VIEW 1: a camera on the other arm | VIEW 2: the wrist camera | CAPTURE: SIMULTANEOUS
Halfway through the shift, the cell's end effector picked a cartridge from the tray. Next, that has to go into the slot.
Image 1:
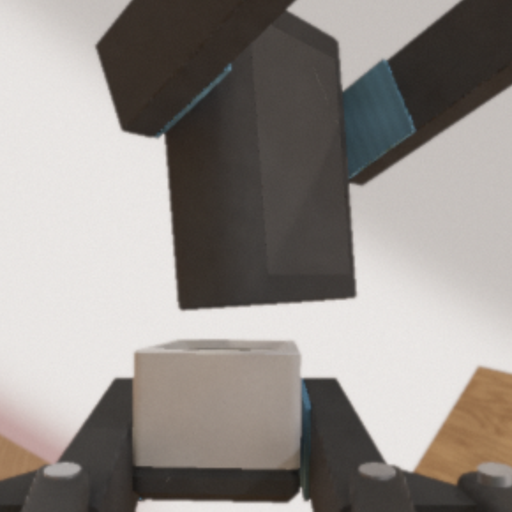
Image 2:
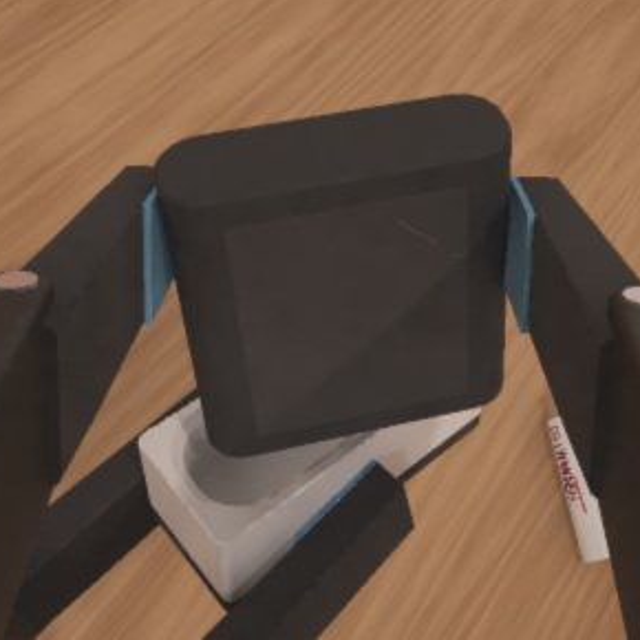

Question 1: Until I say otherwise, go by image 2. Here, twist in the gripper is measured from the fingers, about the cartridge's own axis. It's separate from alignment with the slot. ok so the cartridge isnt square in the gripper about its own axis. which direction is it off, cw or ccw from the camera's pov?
ccw
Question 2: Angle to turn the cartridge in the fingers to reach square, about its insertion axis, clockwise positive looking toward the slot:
+13°
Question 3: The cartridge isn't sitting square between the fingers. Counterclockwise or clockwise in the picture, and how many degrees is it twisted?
Counterclockwise, 13°
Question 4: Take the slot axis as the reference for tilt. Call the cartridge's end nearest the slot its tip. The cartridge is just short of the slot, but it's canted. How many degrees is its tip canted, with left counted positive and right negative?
-3°
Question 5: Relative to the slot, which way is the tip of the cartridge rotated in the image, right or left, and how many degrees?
Right, 3 degrees
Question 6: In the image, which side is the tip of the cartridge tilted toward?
Right
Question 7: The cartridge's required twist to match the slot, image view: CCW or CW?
CCW
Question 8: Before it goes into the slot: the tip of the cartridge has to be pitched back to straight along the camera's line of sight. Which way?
Away from the lens
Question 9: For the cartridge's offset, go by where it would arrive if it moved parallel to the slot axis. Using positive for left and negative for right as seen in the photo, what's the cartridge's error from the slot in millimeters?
-6.1 mm
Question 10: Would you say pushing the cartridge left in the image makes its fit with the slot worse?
No
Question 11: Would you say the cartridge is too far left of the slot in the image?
No
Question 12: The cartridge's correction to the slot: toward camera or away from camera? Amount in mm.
Away from camera, 6.8 mm.
